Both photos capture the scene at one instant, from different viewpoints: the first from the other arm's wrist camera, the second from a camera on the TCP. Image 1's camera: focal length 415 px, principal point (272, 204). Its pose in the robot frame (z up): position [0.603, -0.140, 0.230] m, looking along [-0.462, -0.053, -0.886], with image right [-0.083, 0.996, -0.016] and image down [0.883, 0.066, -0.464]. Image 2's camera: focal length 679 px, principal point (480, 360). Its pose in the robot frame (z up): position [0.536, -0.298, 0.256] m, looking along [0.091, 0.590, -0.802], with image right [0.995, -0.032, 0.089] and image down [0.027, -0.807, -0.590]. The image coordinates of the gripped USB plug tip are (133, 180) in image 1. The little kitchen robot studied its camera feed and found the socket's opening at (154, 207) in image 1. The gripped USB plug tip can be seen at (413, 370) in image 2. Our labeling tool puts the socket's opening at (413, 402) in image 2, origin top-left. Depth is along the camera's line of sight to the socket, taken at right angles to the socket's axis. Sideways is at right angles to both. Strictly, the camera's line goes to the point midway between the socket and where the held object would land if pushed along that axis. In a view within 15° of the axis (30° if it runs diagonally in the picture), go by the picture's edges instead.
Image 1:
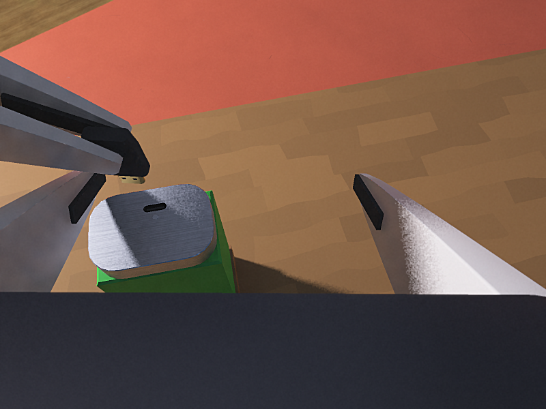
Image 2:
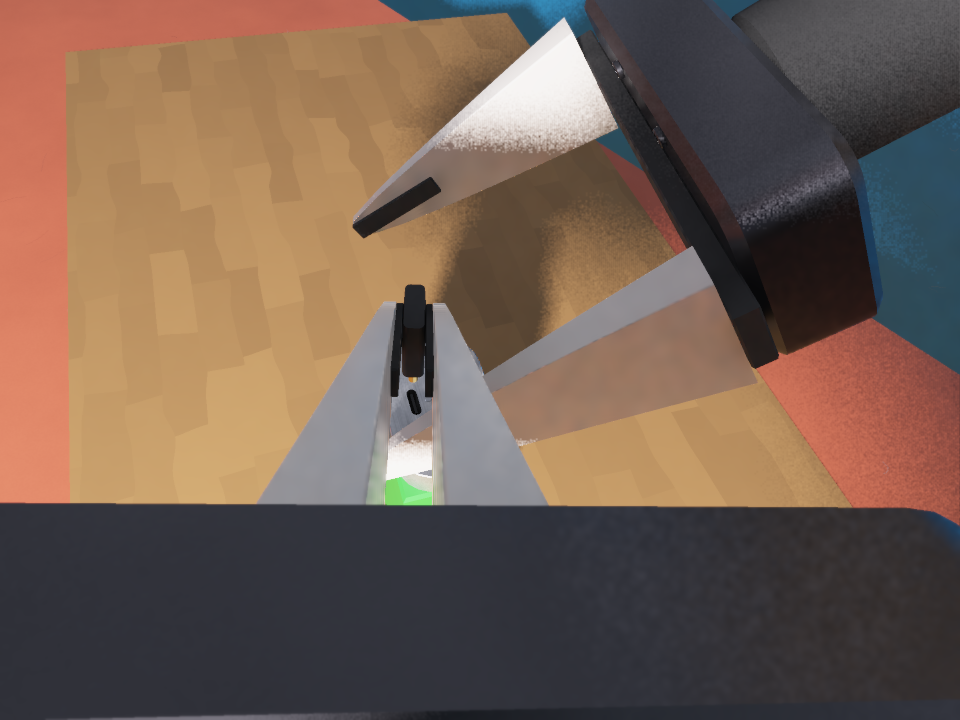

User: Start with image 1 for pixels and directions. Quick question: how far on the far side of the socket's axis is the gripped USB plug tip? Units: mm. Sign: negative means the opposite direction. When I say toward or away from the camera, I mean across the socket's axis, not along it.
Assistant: 1.6

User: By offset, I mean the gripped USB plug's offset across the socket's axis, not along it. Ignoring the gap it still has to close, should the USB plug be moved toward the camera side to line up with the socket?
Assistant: Yes

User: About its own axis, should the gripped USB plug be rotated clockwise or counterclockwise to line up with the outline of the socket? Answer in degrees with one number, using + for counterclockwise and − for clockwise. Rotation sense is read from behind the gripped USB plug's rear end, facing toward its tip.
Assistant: 15

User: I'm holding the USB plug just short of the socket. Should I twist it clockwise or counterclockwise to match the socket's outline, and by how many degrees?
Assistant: Counterclockwise, 15 degrees.
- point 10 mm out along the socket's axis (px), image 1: (147, 194)
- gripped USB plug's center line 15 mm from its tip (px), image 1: (118, 155)
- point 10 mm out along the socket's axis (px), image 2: (414, 382)
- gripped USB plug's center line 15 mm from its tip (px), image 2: (414, 334)
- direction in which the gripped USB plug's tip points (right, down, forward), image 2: [-0.09, 0.59, 0.80]
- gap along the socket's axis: 19.0 mm
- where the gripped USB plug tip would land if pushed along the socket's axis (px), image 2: (412, 408)
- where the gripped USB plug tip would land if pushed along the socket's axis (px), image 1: (149, 206)

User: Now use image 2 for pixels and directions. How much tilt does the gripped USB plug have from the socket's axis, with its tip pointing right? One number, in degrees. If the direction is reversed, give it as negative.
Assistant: 0
